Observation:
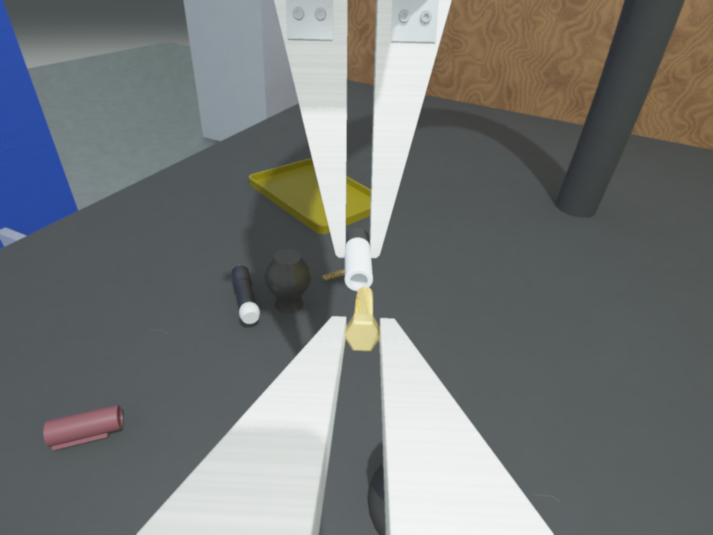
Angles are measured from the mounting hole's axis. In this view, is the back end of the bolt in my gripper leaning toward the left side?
Yes
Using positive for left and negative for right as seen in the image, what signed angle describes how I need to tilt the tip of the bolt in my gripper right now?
2°
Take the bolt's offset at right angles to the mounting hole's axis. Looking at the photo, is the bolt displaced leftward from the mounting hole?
No
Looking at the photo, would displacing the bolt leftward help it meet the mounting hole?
Yes
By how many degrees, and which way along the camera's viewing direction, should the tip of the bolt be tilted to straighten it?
20° toward the camera
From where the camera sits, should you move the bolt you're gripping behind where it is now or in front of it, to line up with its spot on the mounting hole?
Behind
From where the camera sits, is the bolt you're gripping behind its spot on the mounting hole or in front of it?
In front
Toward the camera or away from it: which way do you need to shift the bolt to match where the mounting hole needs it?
Away
